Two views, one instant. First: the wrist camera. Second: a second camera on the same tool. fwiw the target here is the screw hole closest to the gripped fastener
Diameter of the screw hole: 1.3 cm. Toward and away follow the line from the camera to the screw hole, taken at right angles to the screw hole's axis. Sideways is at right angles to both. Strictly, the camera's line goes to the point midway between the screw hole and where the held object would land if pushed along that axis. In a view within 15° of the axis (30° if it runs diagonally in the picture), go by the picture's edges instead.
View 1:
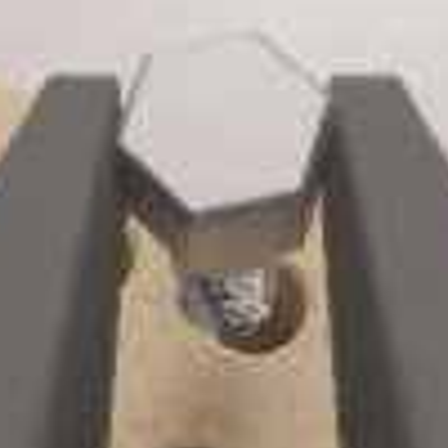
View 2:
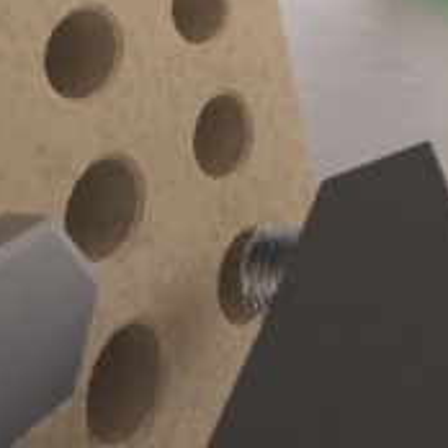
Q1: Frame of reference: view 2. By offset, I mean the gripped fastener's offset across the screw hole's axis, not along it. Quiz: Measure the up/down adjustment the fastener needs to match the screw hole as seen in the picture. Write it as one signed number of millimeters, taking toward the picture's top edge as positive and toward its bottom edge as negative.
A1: -1.5 mm
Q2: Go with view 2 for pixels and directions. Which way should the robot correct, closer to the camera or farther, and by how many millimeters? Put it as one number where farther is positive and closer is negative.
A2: +3.6 mm
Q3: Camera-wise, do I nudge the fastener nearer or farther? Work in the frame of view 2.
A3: farther
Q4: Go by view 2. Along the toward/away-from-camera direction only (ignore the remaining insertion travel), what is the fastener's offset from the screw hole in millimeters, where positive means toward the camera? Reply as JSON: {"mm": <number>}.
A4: {"mm": 3.6}
